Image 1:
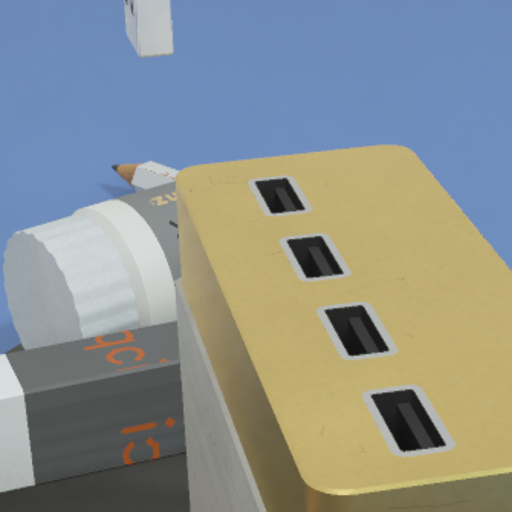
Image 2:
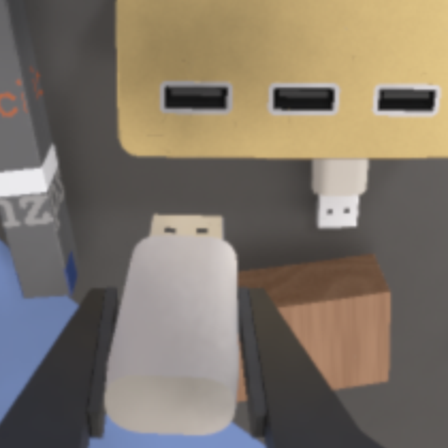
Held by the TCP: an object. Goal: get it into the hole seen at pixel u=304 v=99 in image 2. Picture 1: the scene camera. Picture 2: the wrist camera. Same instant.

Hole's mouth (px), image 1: [314, 256]
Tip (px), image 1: [149, 44]
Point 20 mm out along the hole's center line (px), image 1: [310, 103]
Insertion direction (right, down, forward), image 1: [0.04, 0.88, 0.47]
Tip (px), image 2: [187, 226]
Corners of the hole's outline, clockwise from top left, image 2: [273, 87], [335, 87], [333, 110], [272, 110]
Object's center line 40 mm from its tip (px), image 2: [172, 375]
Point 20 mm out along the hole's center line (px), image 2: [321, 136]
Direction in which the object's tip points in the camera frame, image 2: [0.07, -0.29, 0.95]
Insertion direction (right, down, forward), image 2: [0.03, -0.30, 0.95]
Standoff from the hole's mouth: 22.3 mm
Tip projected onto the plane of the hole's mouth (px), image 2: [188, 173]
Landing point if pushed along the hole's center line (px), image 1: [161, 205]
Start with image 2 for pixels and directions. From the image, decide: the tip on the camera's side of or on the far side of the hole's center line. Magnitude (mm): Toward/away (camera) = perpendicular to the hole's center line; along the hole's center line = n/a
Far side, 11.1 mm
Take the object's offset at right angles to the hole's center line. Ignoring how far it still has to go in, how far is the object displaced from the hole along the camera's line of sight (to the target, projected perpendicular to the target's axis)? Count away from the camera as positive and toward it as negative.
+11.1 mm
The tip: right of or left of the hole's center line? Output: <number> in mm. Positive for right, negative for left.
-25.3
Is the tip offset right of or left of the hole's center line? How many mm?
Left, 25.3 mm
